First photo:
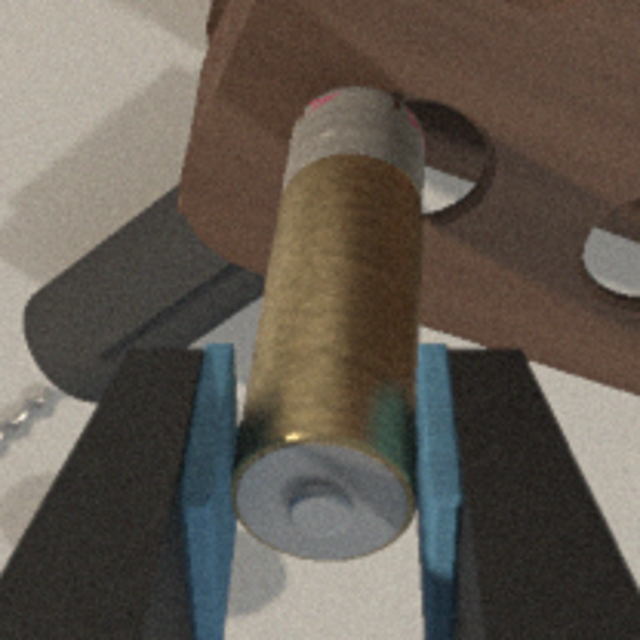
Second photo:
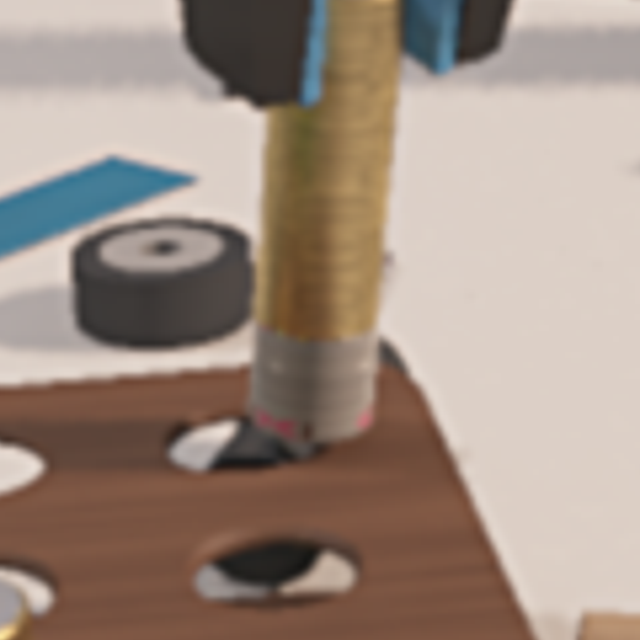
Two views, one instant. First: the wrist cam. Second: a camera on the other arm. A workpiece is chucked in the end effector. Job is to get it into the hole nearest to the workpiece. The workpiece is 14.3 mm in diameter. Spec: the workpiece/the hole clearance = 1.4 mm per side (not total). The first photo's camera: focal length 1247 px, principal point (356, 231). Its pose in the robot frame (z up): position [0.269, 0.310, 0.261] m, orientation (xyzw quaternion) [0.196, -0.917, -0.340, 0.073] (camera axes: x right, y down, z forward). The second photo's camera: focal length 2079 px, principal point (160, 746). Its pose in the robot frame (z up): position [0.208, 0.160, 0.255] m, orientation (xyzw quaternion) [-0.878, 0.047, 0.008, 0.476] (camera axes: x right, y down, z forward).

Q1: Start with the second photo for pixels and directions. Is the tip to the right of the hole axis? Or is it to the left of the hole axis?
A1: Right

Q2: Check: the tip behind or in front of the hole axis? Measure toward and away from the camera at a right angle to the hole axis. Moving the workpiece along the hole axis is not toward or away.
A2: In front

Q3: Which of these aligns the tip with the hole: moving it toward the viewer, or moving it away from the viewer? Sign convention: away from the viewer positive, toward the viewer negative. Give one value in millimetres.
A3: +1.9

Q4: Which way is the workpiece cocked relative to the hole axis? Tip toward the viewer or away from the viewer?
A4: Away

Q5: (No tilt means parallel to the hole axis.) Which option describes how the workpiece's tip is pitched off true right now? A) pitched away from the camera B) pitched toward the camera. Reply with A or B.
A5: A

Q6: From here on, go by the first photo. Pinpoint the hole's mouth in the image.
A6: (412, 167)

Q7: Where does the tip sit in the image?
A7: (358, 143)

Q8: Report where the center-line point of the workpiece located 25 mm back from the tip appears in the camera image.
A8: (343, 292)

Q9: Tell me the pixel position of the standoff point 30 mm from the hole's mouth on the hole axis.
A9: (422, 363)

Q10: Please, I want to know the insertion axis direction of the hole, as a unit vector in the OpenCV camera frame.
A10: [0.00, -0.65, 0.76]

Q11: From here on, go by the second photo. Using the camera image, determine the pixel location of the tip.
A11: (309, 416)

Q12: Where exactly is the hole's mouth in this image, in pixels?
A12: (241, 437)

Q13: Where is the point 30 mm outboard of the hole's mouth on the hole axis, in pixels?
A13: (231, 190)

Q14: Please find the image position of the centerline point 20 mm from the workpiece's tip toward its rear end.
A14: (320, 254)

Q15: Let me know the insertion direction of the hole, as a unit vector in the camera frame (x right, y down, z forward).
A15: [0.06, 0.83, 0.55]

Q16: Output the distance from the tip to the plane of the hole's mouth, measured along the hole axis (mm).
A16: 3.2 mm

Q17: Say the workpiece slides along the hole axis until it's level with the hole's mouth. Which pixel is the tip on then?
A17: (309, 442)

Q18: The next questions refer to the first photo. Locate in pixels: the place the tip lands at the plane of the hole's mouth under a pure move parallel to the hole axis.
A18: (358, 125)

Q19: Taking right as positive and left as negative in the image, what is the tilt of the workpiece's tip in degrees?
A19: 3.1°

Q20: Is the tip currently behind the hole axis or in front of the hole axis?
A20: In front

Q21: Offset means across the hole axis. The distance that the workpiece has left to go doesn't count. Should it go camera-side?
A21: No.
